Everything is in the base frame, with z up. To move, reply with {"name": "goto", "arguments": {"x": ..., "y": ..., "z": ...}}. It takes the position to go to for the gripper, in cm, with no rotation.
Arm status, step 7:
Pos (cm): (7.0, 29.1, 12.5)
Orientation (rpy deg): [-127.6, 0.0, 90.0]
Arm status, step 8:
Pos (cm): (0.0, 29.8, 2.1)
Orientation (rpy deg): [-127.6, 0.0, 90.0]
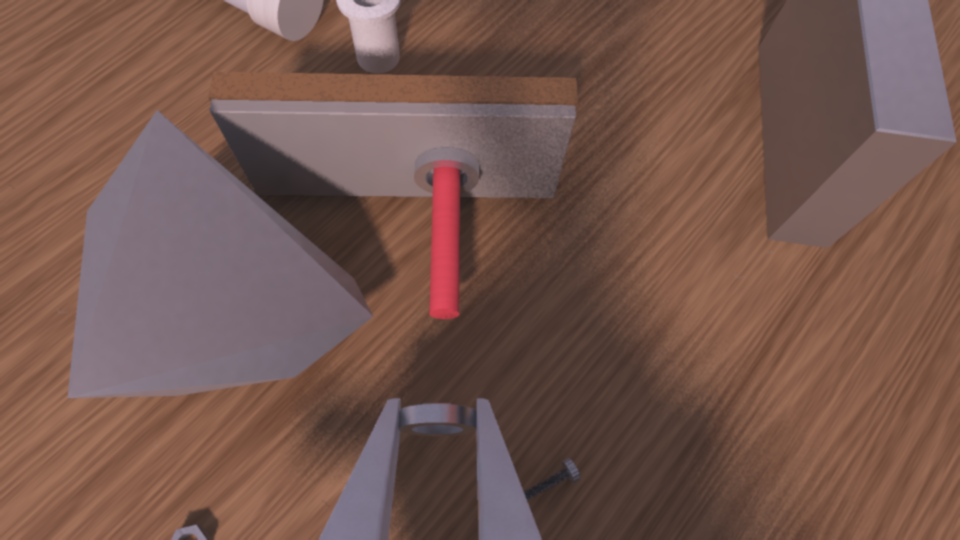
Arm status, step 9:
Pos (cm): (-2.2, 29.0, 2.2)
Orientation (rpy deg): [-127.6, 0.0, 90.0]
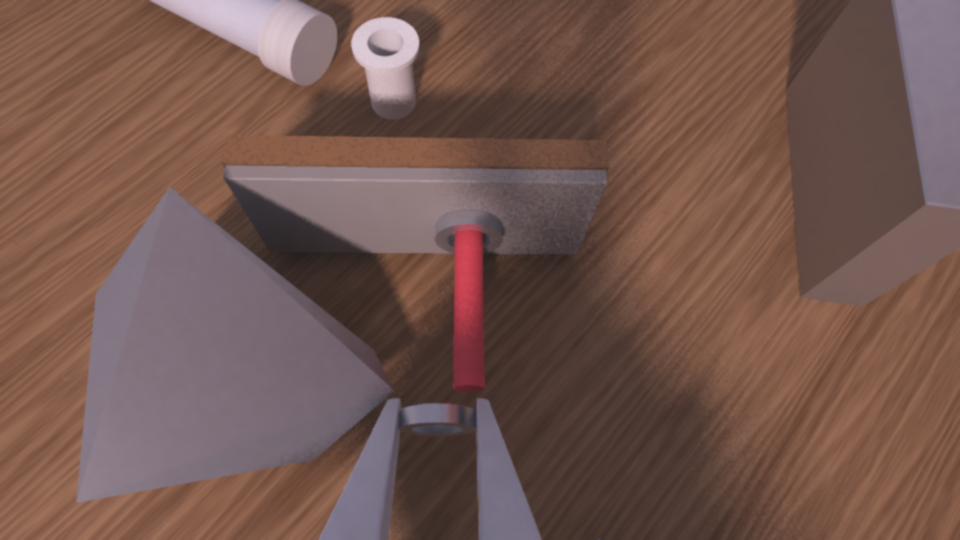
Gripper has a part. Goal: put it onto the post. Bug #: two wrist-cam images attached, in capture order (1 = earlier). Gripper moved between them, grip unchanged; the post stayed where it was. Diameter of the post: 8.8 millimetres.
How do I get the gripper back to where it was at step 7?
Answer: {"name": "goto", "arguments": {"x": 7.0, "y": 29.1, "z": 12.5}}
